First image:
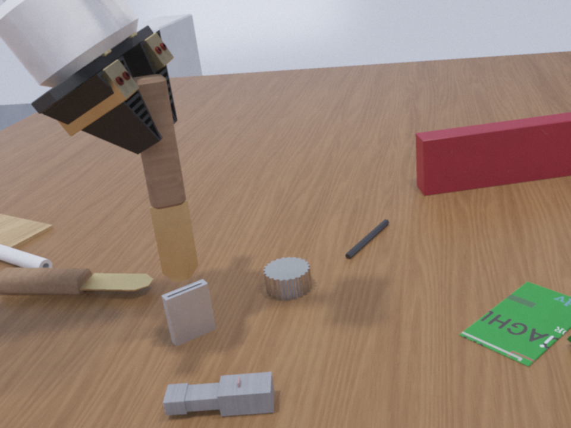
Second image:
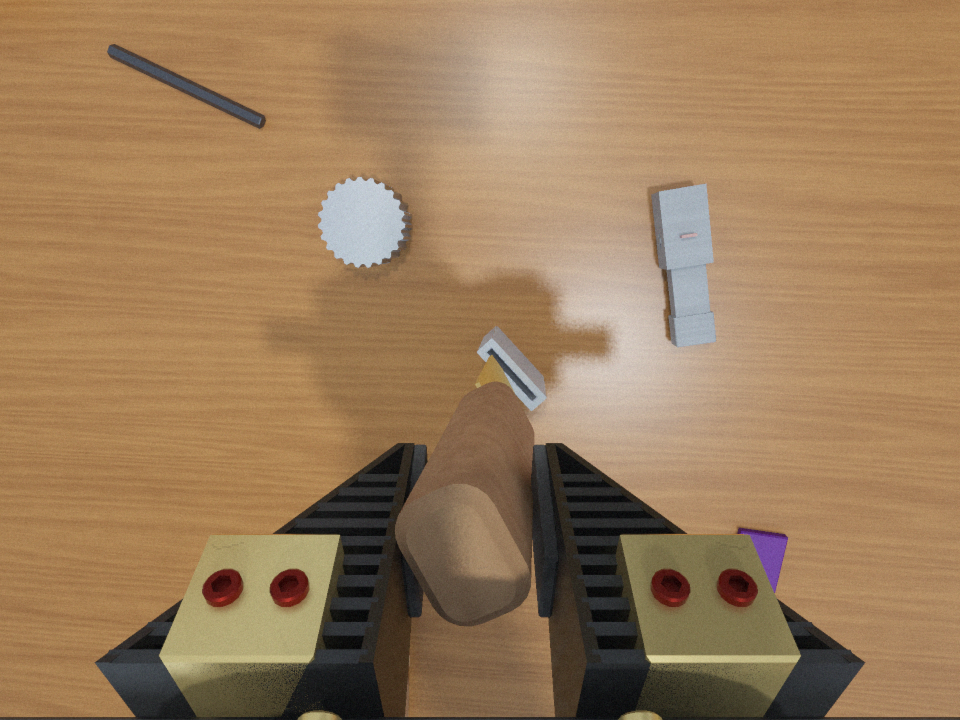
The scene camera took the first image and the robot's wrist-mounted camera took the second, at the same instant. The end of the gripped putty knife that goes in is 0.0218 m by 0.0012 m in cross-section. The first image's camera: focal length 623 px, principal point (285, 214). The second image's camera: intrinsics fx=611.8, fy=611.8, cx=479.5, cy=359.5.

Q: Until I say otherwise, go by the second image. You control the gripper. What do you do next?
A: Roll the gripped putty knife 15° counterclockwise, as seen from its rear end. Move the gripped putty knife 1 mm right and 1 mm up in the image. Then guide it straight in.
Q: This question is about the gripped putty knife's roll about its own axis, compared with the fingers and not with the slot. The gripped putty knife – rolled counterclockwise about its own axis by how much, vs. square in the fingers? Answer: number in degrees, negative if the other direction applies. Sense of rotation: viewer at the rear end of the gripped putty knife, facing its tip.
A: +28
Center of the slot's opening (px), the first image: (184, 289)
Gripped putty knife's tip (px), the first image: (182, 280)
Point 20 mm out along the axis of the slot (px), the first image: (178, 260)
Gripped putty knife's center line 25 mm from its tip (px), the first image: (175, 243)
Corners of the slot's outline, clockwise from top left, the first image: (166, 295), (200, 282), (202, 283), (168, 297)
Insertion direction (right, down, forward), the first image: [0.11, 0.90, 0.42]
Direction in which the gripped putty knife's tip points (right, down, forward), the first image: [0.09, 0.91, 0.40]
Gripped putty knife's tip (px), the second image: (507, 380)
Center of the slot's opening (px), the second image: (511, 375)
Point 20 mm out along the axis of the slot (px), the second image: (510, 388)
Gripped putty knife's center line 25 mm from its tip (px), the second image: (503, 397)
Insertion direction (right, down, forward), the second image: [0.07, -0.18, 0.98]
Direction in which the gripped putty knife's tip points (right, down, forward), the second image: [0.10, -0.17, 0.98]
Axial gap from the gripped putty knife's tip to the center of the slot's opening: 5 mm
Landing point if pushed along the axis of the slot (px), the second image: (508, 377)
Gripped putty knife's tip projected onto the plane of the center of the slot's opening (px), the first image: (184, 288)
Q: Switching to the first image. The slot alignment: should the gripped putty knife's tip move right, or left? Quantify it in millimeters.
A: 0 mm
